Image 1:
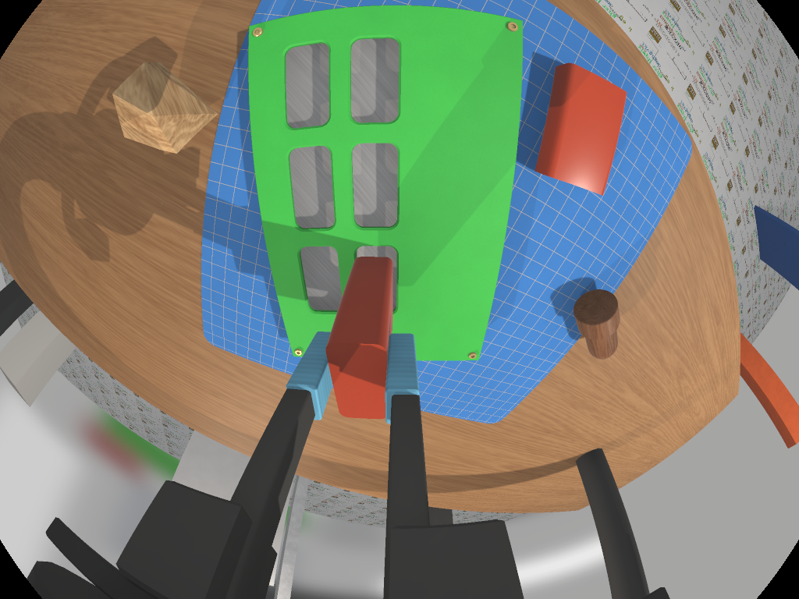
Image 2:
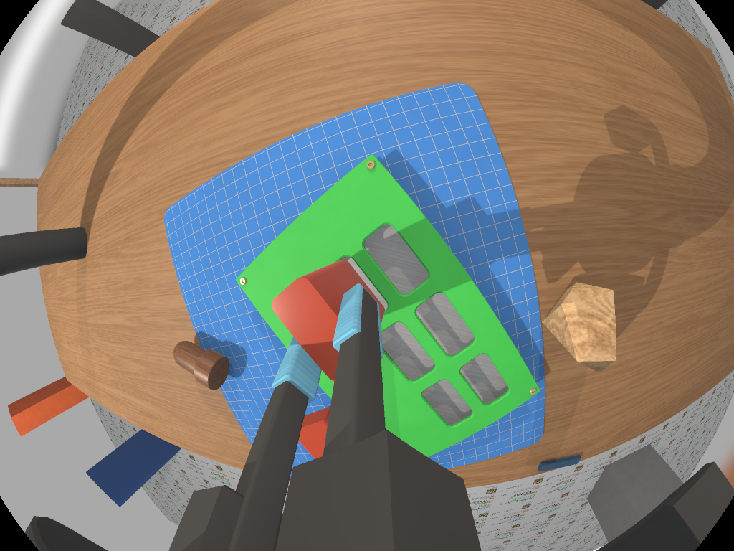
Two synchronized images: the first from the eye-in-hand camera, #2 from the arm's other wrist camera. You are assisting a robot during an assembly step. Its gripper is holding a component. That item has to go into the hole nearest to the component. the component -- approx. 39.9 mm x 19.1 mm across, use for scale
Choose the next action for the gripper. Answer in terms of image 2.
It's lined up and straight, so push it straight in.
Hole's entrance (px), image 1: (376, 282)
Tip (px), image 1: (374, 292)
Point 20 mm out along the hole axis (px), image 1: (373, 302)
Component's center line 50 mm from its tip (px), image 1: (363, 361)
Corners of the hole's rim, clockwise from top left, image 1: (355, 246), (396, 246), (396, 314), (359, 313)
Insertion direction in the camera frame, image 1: [0.01, -0.54, 0.84]
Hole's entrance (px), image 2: (355, 291)
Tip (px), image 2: (353, 294)
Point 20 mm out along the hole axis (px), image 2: (348, 298)
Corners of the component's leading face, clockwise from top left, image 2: (320, 276), (344, 256), (387, 311), (362, 329)
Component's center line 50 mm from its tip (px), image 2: (329, 321)
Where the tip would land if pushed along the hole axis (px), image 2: (356, 290)
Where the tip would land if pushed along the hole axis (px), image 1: (375, 282)
